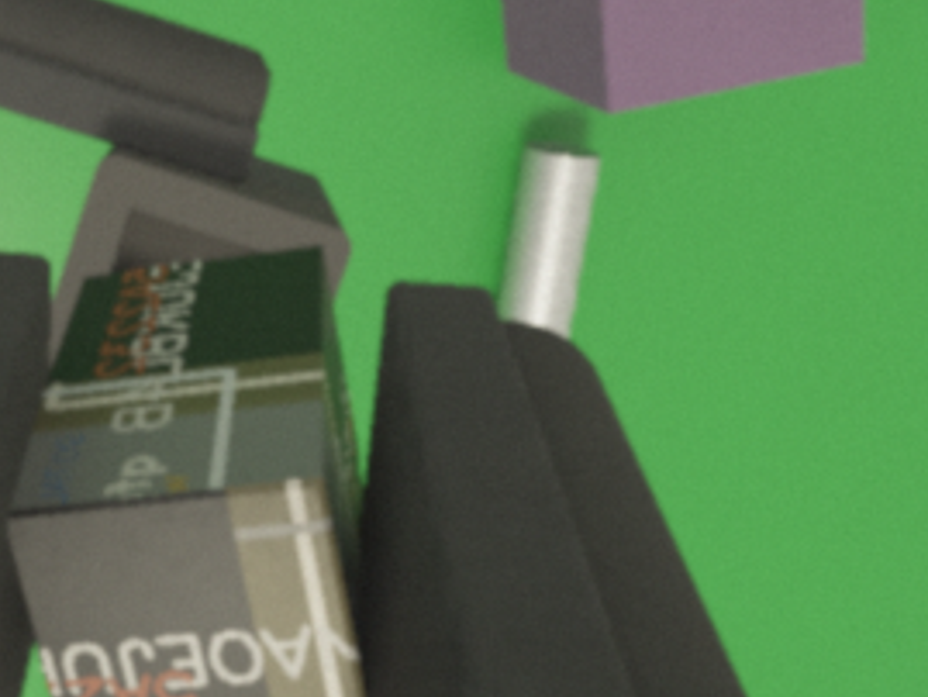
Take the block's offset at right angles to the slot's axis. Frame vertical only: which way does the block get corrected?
Toward the bottom
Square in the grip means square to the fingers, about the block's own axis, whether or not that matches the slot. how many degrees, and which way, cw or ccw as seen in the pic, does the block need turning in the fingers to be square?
14° cw
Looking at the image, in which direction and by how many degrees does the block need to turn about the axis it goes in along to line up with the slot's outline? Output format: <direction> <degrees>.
clockwise 29
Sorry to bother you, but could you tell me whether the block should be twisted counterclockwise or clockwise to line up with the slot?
Clockwise
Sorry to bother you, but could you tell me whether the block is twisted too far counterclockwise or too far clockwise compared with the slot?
Counterclockwise
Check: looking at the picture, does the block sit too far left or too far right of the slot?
Too far right
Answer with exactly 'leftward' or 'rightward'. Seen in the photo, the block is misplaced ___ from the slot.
rightward
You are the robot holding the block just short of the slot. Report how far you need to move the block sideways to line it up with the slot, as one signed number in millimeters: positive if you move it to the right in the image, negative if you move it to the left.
-3.9 mm
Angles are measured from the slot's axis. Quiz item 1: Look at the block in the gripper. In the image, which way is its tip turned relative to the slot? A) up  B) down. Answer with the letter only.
A
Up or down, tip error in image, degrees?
Up 15°
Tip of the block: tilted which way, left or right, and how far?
4° to the right
